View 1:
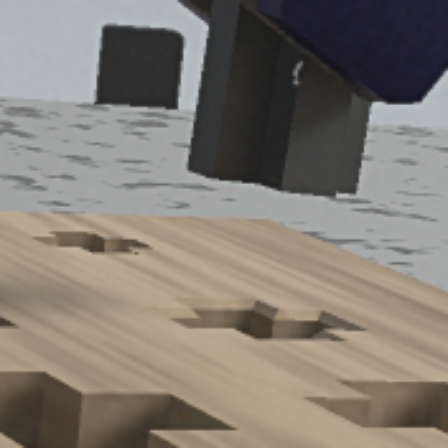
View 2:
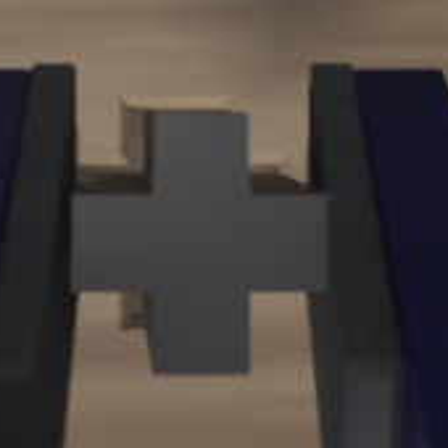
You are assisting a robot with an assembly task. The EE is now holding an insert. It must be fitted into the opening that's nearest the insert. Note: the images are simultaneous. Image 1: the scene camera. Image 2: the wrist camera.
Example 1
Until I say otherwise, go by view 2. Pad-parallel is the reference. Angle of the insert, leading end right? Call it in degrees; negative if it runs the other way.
-2

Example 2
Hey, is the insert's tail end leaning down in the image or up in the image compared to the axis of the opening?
down

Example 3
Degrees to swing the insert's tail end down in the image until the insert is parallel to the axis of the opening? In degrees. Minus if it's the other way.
-4

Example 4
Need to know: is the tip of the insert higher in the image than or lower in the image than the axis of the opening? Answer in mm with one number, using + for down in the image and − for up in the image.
0.0

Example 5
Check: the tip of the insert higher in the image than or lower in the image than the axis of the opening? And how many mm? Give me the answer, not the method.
0.0 mm

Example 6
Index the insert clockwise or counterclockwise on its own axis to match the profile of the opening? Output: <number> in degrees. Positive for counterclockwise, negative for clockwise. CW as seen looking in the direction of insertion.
1
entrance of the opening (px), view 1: (256, 318)
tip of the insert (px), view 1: (271, 182)
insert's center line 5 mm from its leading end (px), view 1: (282, 113)
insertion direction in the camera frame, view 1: [-0.09, 0.96, 0.26]
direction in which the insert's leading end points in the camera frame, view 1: [-0.14, 0.97, 0.22]
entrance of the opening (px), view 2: (177, 211)
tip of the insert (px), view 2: (180, 210)
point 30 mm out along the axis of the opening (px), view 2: (183, 206)
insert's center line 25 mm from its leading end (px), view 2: (200, 241)
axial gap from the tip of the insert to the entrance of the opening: 10.0 mm
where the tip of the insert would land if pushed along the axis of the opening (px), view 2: (178, 211)
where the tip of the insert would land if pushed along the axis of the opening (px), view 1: (256, 318)
